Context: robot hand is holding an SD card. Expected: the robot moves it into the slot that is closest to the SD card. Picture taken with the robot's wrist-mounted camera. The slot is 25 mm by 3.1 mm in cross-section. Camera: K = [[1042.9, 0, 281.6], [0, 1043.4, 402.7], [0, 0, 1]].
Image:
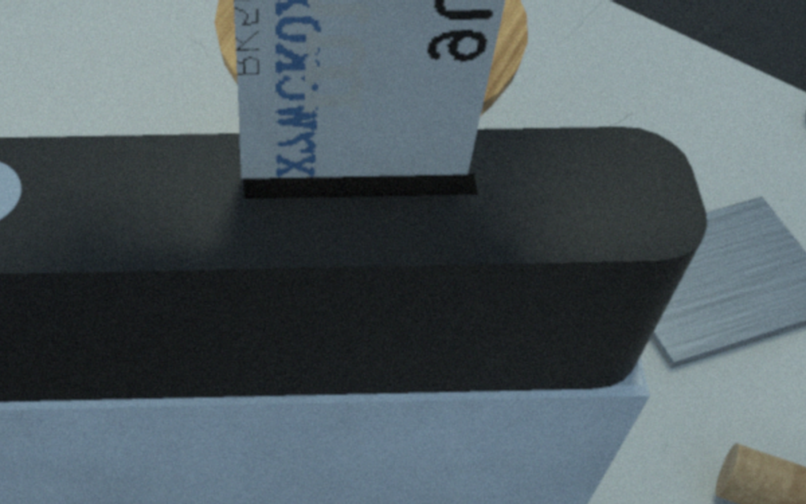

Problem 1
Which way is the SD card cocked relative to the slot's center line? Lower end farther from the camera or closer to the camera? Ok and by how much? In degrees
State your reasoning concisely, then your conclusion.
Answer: If it were straight, the SD card would be seen about 44° from end-on
It's seen about 44° from end-on
Its top leans 44 - 44 = 0°
Answer: 0 degrees
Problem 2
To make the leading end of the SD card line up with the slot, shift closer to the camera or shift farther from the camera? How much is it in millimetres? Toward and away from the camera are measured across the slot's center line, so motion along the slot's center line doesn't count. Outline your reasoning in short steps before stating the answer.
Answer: Lower end at (354,170), slot at (360,186)
Gap along the axis ≈ 1.5 mm
Pushed straight in, it lands at (353,179)
Its miss has a component of 5.5 px farther from the camera
Scale that way ≈ 6.91 px/mm
Offset = 5.5 / 6.91 = 0.8 mm
Answer: 0.8 mm closer
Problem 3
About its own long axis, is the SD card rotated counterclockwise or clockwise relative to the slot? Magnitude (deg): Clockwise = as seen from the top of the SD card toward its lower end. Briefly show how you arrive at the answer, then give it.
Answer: Across its lower end, its midline runs from (241,172) to (466,168)
Matched to the slot, that would run from (241,172) to (466,168)
So it's rolled about 0°
Answer: 0 degrees
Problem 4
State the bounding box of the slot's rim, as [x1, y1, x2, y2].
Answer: [243, 173, 478, 199]
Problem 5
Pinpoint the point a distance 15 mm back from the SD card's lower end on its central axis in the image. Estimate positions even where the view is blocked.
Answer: (363,57)
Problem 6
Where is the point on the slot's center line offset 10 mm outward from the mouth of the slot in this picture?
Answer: (366,115)
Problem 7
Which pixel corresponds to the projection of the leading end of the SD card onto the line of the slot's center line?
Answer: (361,176)
